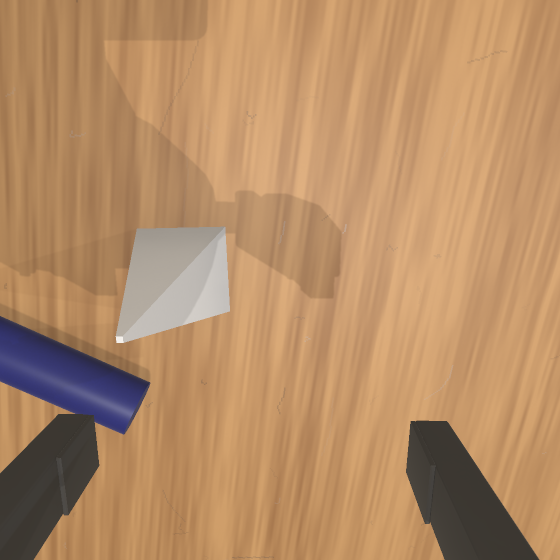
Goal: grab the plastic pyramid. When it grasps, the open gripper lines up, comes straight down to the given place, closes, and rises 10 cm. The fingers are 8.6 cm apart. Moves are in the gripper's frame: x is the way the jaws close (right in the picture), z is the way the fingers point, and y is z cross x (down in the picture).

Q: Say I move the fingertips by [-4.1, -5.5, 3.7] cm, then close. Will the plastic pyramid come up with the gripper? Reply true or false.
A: false

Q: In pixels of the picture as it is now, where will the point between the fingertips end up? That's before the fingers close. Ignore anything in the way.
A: [133, 224]

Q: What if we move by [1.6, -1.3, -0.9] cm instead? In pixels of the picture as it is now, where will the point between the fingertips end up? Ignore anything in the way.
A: [313, 421]

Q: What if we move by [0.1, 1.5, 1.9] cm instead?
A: [258, 450]

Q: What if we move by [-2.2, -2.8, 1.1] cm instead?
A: [177, 333]

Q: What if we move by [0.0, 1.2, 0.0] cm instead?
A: [251, 480]
